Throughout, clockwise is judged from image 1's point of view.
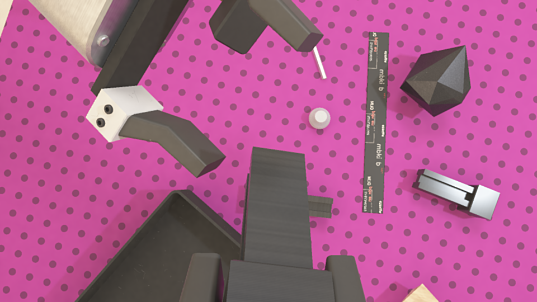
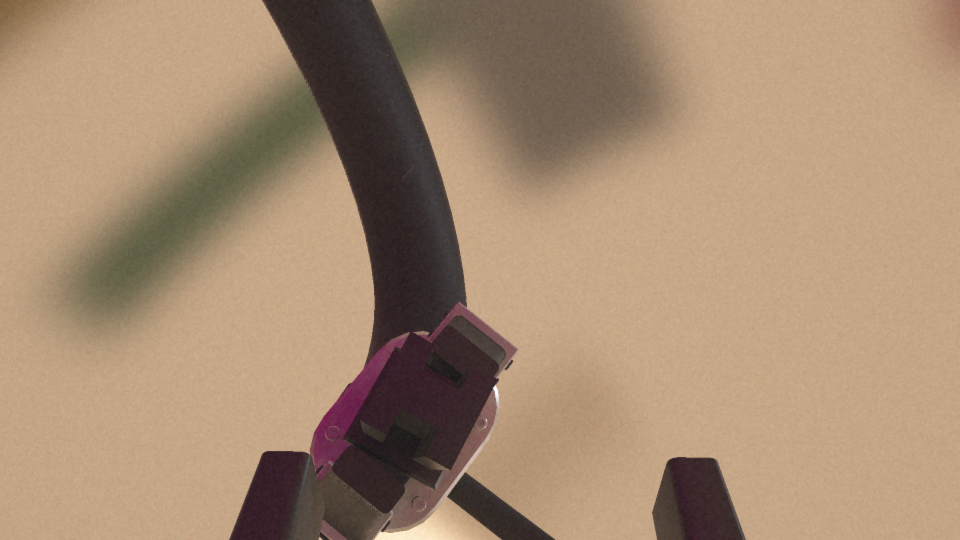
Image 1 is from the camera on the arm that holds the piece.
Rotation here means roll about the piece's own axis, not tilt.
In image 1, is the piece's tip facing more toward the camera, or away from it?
away
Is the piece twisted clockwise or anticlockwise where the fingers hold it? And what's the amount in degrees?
10° clockwise
